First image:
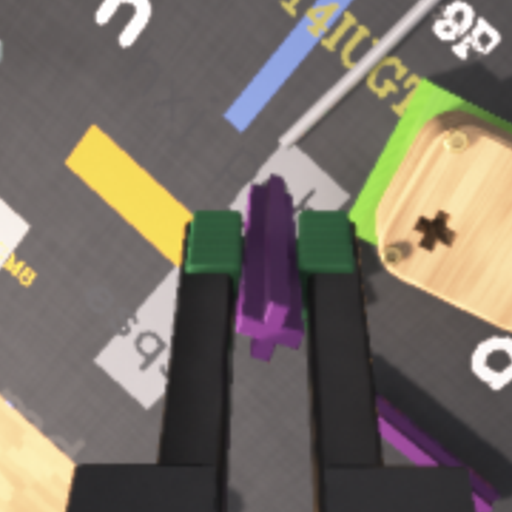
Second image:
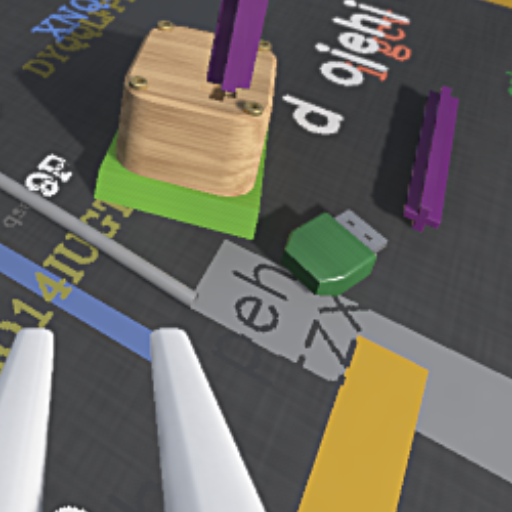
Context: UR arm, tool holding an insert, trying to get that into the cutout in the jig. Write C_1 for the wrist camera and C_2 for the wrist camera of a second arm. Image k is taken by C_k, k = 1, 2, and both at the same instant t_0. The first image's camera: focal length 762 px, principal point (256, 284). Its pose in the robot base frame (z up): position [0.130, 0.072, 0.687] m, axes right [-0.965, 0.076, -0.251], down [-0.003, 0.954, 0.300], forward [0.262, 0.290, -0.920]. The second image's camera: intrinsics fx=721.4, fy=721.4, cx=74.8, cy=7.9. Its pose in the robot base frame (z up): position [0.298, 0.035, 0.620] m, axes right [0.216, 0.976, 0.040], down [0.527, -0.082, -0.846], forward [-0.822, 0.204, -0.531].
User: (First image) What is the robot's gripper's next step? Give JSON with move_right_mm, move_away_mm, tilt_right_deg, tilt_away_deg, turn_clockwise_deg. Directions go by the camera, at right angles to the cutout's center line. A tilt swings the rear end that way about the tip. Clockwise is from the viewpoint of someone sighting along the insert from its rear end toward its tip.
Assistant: {"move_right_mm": 41.4, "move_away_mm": 17.7, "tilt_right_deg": -6, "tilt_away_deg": -3, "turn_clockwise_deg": 7}
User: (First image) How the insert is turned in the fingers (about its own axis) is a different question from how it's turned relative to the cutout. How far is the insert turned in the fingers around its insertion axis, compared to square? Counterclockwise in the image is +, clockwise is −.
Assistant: -18°
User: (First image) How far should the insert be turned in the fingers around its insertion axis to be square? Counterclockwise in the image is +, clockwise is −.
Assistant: 18°
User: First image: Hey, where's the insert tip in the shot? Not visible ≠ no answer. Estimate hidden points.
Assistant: (270, 194)
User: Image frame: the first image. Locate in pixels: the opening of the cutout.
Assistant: (435, 231)
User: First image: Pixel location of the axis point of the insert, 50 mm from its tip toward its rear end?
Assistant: (270, 281)
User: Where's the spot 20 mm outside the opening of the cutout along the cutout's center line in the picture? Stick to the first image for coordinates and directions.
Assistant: (443, 255)
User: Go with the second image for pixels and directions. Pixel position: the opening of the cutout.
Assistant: (217, 90)
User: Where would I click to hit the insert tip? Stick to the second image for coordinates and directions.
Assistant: (227, 84)
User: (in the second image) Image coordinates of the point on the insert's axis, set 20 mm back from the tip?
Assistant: (243, 4)
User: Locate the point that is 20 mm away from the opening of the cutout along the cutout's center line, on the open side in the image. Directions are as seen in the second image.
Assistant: (228, 33)
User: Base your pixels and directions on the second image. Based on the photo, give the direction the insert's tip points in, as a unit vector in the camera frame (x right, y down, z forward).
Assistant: [-0.12, 0.95, 0.30]
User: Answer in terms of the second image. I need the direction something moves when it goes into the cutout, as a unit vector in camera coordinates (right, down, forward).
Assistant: [-0.08, 0.91, 0.41]
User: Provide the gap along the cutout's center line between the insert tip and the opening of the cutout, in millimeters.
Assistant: 27.5 mm
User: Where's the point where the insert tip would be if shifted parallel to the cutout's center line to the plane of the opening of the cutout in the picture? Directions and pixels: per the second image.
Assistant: (209, 177)
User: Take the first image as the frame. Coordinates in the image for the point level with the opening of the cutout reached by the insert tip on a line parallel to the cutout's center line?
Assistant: (281, 168)
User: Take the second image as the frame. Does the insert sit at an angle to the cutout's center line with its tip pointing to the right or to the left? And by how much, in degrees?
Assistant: 0°
